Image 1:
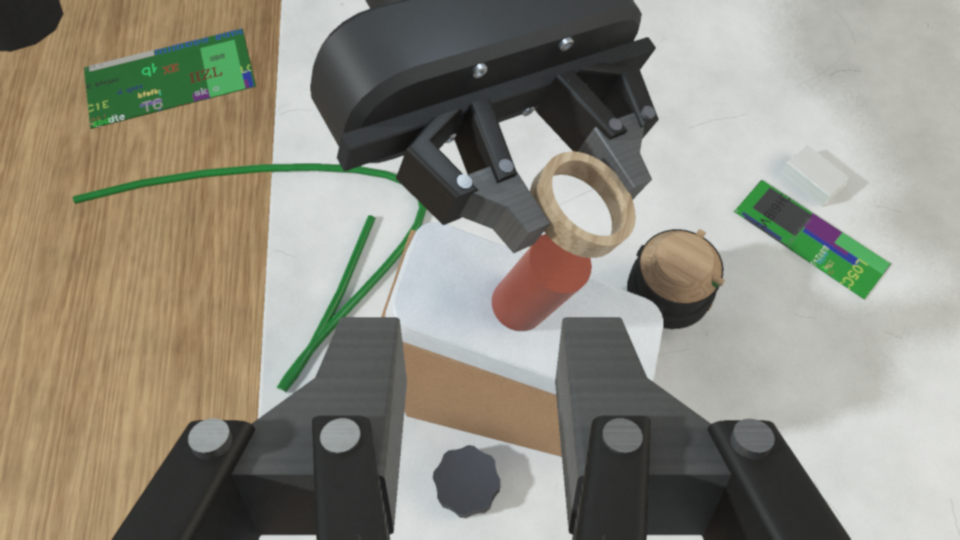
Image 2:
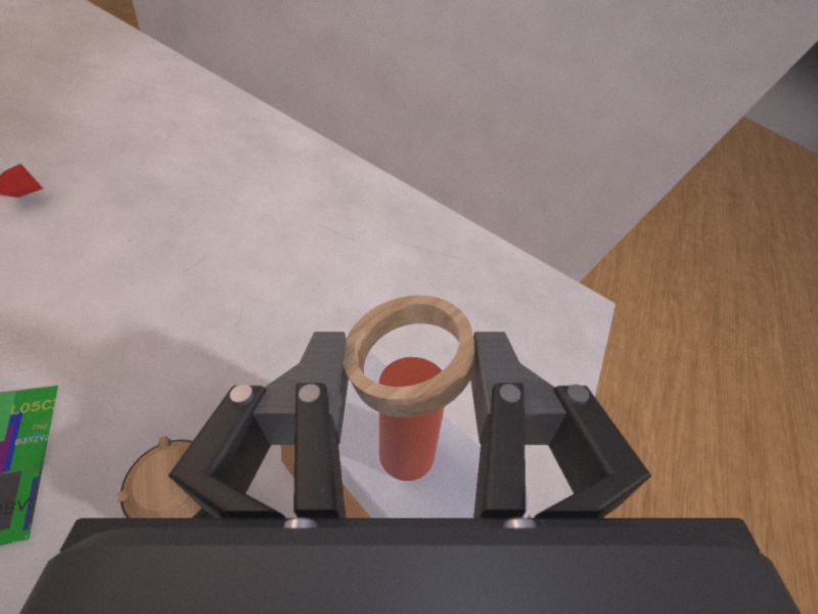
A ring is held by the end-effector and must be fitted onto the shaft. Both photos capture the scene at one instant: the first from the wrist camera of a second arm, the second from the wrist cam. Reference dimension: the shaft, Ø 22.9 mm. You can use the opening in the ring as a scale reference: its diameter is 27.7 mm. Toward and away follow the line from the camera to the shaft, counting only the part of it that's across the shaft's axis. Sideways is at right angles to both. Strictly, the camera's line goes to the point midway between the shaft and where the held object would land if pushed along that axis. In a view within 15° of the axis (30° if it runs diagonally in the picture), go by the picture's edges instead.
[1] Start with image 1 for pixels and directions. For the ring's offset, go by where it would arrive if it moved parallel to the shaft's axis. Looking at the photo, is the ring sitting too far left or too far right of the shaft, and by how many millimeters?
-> Too far left, 7.9 mm

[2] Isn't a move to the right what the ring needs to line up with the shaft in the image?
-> Yes

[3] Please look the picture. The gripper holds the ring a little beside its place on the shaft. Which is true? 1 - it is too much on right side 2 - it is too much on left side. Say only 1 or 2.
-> 2

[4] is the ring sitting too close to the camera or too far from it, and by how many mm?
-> too far from the camera, 4.4 mm

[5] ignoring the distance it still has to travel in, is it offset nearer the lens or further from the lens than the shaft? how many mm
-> further from the lens, 4.4 mm

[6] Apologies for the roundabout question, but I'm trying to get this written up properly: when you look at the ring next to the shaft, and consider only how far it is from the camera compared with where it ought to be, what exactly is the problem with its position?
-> It's too far from the camera

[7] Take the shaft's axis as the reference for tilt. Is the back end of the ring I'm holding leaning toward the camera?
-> No.

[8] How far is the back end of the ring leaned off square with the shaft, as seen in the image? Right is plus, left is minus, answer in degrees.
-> 3°
